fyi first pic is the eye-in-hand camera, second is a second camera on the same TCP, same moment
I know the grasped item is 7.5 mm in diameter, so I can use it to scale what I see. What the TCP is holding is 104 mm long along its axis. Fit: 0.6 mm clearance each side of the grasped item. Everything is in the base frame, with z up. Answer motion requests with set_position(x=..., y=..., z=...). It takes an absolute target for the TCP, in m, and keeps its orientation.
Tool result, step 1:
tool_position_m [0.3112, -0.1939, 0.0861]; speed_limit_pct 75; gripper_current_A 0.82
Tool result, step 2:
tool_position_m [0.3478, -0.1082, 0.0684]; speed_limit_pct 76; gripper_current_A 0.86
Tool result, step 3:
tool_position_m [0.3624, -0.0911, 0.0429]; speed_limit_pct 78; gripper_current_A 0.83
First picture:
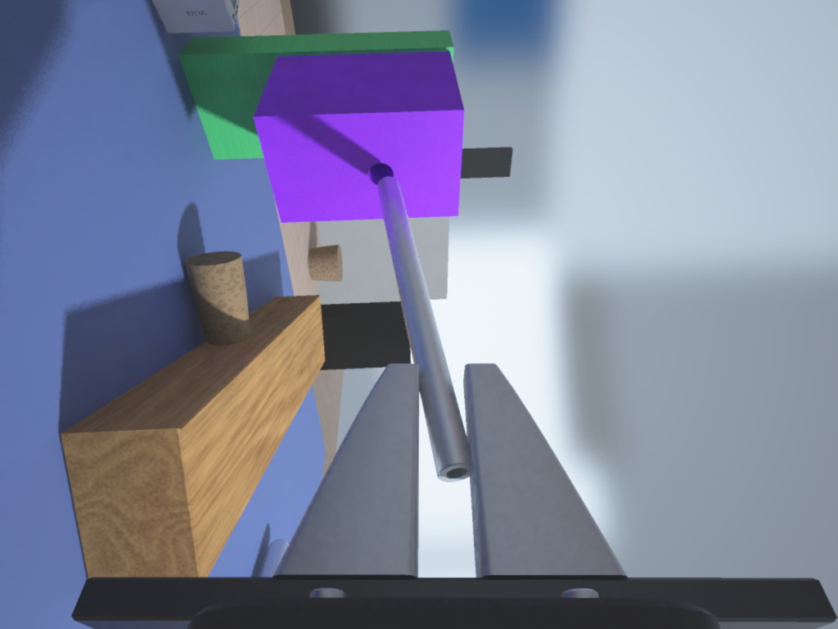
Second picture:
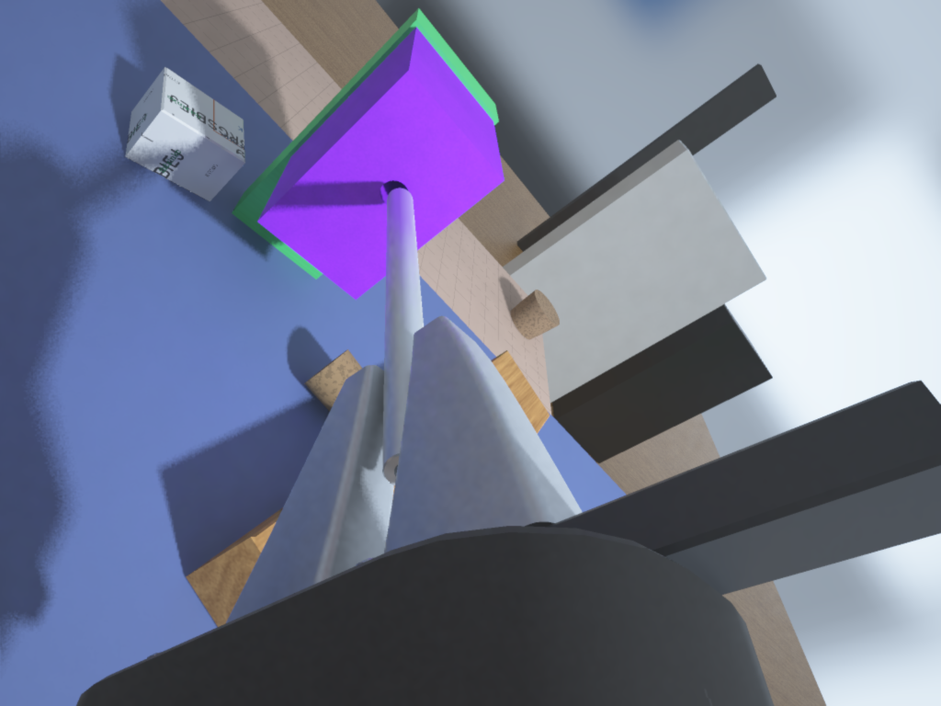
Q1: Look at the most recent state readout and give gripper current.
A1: 0.83 A

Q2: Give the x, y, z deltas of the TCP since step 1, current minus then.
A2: [0.0512, 0.1028, -0.0432]
